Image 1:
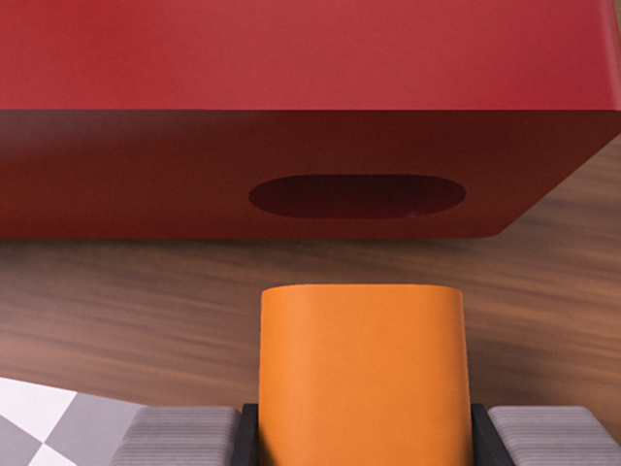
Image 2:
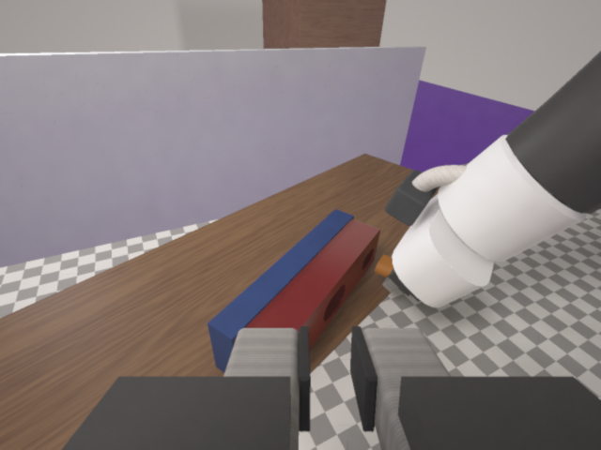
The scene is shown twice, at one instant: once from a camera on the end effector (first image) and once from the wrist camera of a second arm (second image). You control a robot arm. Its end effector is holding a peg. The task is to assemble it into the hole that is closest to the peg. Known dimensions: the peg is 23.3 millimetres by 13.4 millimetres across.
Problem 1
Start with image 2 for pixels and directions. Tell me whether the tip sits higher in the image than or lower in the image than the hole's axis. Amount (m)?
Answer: Higher, 0.0001 m
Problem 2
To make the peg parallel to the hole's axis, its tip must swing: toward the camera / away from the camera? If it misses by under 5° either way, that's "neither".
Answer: neither
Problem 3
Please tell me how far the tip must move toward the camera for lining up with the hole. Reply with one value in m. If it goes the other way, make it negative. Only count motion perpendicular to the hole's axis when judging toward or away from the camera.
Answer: 0.0003
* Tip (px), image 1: (360, 294)
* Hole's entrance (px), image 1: (356, 199)
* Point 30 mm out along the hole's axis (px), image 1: (362, 461)
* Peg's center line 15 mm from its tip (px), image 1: (363, 430)
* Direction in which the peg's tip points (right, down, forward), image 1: [0.00, -0.96, 0.28]
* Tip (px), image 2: (379, 263)
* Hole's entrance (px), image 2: (367, 258)
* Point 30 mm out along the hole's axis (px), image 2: (398, 271)
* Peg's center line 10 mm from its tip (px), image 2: (389, 267)
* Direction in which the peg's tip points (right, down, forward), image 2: [-0.83, -0.34, 0.44]
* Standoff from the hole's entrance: 0.0118 m
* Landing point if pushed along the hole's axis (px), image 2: (368, 258)
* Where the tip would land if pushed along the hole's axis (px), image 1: (358, 199)
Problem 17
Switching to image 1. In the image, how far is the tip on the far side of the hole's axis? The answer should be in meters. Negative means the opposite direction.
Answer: 0.0002
